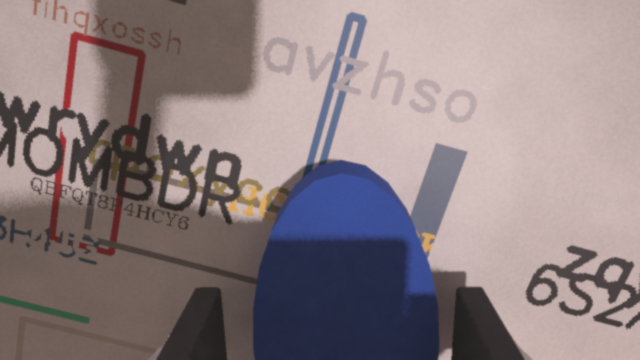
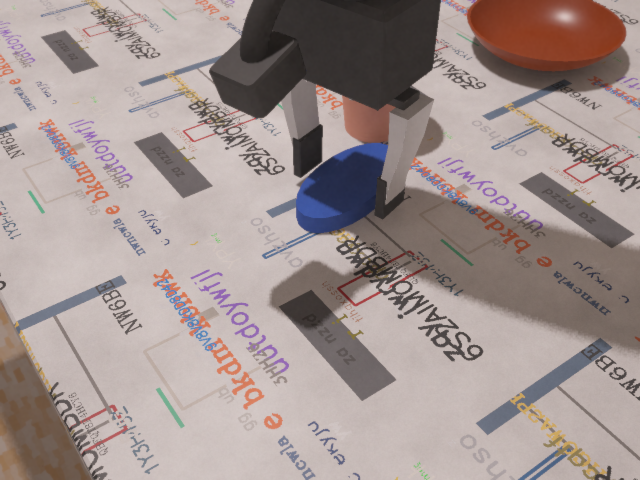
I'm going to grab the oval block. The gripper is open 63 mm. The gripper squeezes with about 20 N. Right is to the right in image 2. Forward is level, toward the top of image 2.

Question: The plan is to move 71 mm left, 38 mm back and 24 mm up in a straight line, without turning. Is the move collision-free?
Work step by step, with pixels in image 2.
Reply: Path of the gripper's tip: (347, 187) to (238, 195)
Height above the table: 8 mm to 32 mm
Nothing is in the way.
Answer: Yes
